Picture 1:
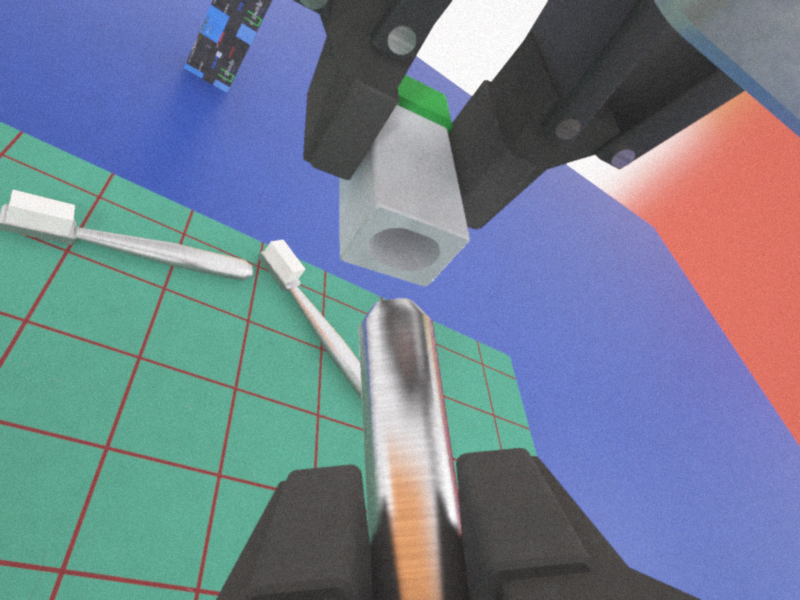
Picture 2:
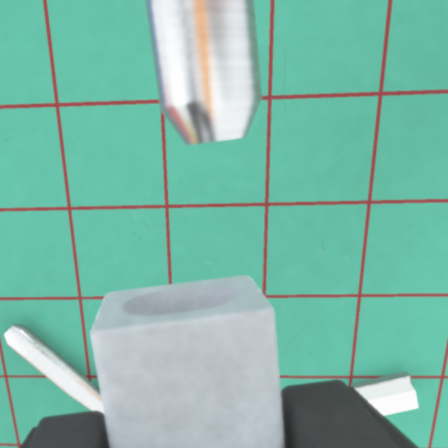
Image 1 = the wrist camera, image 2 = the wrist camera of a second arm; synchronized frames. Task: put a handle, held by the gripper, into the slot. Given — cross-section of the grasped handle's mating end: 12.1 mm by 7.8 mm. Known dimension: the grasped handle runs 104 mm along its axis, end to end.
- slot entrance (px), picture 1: x=404, y=250
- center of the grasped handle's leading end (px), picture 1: x=393, y=307
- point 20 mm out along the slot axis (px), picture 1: x=413, y=333
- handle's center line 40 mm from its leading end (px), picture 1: x=418, y=566
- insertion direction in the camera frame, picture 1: [-0.07, -0.80, 0.60]
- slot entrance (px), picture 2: x=179, y=299
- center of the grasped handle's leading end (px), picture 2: x=216, y=141
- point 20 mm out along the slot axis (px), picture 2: x=159, y=139
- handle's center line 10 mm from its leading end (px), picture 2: x=205, y=44
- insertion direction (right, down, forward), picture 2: [0.12, 0.96, 0.24]
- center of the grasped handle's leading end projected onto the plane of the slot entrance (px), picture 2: x=232, y=302
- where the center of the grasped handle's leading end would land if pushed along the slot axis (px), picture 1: x=386, y=227
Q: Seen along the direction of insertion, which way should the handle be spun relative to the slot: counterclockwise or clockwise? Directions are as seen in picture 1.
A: It should be spun clockwise.
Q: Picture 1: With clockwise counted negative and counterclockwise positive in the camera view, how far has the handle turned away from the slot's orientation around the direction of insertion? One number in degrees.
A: +32.6°
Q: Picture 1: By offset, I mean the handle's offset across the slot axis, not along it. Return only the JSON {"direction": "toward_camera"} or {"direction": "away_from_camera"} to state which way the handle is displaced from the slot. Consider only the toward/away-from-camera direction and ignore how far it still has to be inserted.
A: {"direction": "toward_camera"}
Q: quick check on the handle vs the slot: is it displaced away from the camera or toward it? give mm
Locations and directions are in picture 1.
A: toward the camera, 6.8 mm
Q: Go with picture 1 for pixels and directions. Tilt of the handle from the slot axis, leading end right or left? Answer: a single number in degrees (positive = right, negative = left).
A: -0.7
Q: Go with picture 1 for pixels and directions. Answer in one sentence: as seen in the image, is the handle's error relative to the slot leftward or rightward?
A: Its error is leftward.
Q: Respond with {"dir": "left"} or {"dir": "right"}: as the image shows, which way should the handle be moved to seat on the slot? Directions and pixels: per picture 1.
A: {"dir": "right"}
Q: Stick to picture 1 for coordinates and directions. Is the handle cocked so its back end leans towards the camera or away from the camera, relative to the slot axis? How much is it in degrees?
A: away, 0.5°
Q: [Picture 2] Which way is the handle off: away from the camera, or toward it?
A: toward
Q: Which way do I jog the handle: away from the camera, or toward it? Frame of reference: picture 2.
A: away
